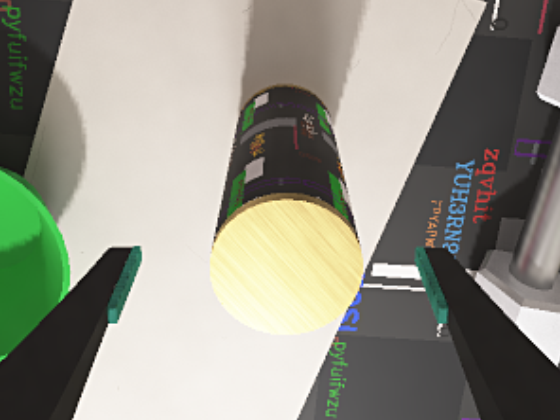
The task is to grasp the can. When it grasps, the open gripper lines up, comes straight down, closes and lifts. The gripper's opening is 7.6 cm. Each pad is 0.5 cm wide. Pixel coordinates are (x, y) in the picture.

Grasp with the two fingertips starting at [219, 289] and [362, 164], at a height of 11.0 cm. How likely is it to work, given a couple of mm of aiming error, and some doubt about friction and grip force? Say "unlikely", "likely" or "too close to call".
likely
